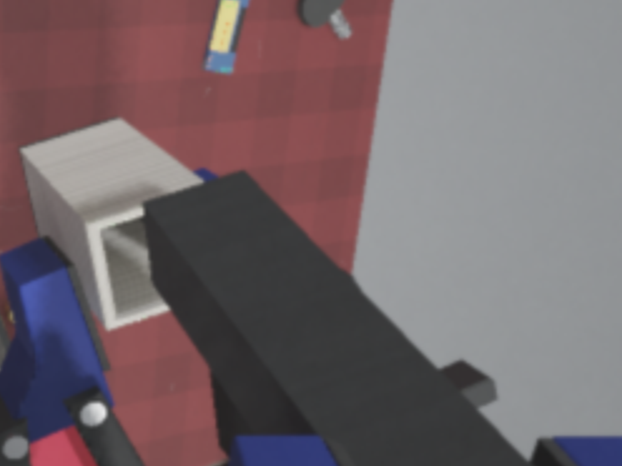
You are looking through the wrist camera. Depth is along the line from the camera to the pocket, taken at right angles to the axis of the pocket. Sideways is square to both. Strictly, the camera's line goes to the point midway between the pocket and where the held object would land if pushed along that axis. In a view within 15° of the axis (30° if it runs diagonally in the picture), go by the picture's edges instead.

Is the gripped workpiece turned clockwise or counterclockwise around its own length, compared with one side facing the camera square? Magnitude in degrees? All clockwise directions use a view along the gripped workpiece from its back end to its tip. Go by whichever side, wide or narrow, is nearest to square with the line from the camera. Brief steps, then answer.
Across its tip, its midline runs from (150, 238) to (236, 210)
Square to the camera, that would run from (156, 252) to (231, 196)
So it's rolled about 26° clockwise
Answer: 26° clockwise
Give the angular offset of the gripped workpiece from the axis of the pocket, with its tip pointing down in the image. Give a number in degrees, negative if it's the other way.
-6
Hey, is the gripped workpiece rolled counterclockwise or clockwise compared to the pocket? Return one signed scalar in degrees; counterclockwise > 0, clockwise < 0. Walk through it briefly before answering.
Across its tip, its midline runs from (150, 238) to (236, 210)
Matched to the pocket, that would run from (150, 237) to (236, 211)
So it's rolled about 1° counterclockwise
Answer: 1
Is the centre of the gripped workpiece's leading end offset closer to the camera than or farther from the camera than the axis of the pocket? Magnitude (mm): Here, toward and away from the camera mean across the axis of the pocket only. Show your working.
Tip at (193, 224), pocket at (156, 259)
Gap along the axis ≈ 15.4 mm
Pushed straight in, it lands at (150, 187)
Its miss has a component of 54.9 px closer to the camera
Scale that way ≈ 5.31 px/mm
Offset = 54.9 / 5.31 = 10.3 mm
Answer: 10.3 mm closer
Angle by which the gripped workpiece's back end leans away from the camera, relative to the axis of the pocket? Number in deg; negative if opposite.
8
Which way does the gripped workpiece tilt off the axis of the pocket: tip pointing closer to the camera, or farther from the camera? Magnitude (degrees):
8° closer
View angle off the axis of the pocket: 34°
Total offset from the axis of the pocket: 12.8 mm
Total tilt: 11°
